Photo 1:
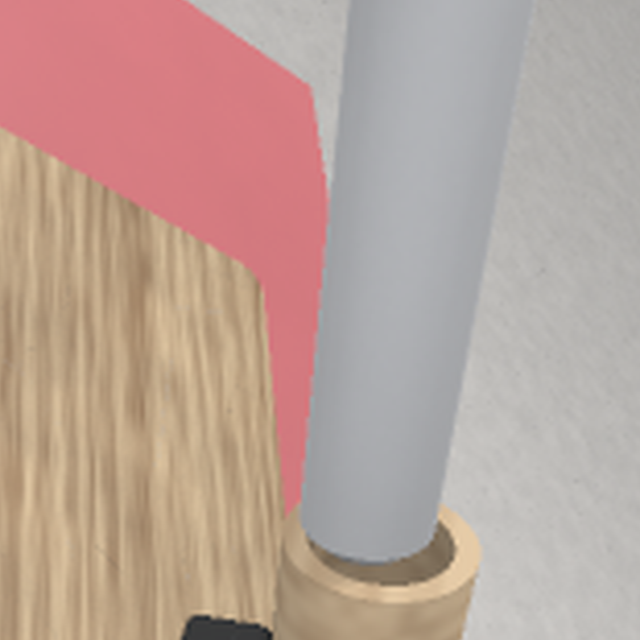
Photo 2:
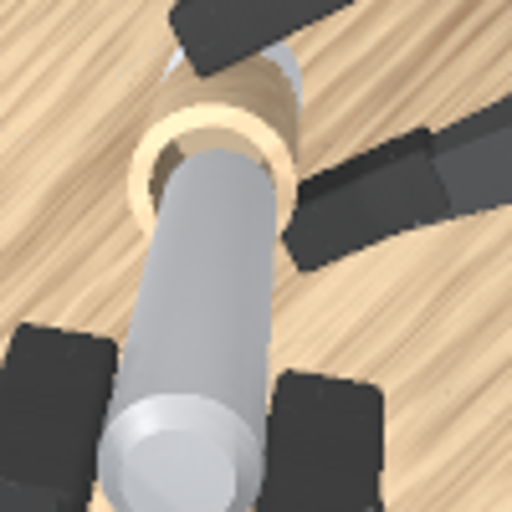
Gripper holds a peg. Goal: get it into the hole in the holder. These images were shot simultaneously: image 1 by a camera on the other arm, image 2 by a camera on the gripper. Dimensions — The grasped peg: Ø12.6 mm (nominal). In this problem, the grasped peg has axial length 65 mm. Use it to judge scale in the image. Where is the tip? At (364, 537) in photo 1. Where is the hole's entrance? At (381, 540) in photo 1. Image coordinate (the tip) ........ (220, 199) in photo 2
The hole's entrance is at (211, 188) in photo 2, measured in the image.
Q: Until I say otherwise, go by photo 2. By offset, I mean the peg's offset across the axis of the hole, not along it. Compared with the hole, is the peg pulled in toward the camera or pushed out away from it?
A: Pushed out
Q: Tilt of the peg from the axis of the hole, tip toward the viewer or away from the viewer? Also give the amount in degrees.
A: 0 degrees
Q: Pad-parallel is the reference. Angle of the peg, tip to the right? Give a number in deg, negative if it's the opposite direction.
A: -1
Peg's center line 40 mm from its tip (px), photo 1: (431, 71)
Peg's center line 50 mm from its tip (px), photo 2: (190, 394)
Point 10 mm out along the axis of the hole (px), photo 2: (205, 217)
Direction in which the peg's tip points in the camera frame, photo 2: [0.12, -0.47, 0.87]
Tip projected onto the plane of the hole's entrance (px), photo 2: (220, 198)
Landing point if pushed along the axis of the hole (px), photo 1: (364, 539)
